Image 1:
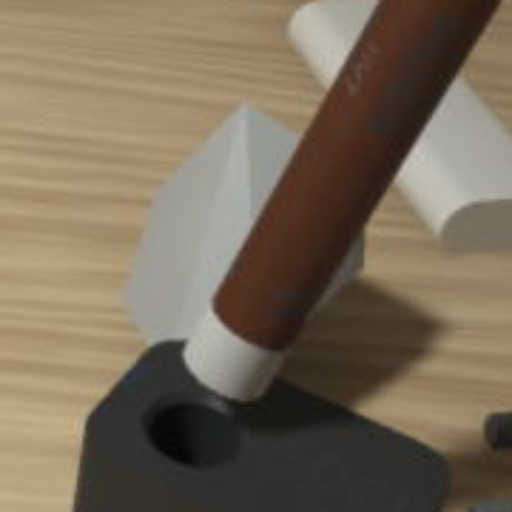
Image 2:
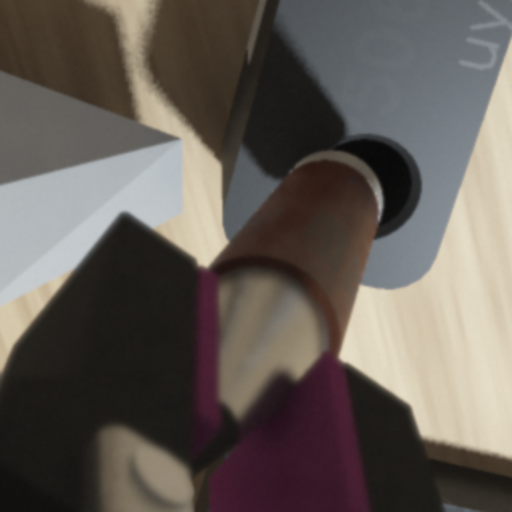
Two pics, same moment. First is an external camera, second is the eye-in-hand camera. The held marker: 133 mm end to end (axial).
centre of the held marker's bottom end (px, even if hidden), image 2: (332, 199)
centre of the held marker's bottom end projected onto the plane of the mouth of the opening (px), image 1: (214, 410)

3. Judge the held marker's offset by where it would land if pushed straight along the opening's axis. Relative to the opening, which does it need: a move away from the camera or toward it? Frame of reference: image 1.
toward

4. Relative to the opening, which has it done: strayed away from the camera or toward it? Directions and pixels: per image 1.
away
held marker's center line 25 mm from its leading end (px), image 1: (281, 272)

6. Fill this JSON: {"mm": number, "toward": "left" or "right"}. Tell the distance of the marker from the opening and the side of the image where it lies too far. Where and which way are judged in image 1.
{"mm": 2.6, "toward": "right"}

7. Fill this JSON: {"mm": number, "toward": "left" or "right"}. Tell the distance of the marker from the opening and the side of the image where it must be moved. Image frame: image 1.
{"mm": 2.6, "toward": "left"}
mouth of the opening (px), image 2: (363, 188)
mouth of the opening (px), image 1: (196, 428)

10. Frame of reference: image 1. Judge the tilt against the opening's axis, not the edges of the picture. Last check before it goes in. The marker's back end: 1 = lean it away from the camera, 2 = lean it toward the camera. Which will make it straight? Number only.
2

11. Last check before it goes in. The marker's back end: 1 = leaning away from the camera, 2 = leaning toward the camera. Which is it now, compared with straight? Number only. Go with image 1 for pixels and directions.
1
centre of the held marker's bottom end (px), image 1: (222, 373)
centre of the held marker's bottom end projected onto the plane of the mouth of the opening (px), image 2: (327, 178)
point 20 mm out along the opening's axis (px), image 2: (375, 235)

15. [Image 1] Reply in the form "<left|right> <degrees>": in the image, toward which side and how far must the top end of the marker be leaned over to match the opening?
left 15

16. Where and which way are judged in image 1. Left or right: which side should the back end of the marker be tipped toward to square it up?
Left
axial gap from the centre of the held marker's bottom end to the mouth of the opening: 9.9 mm
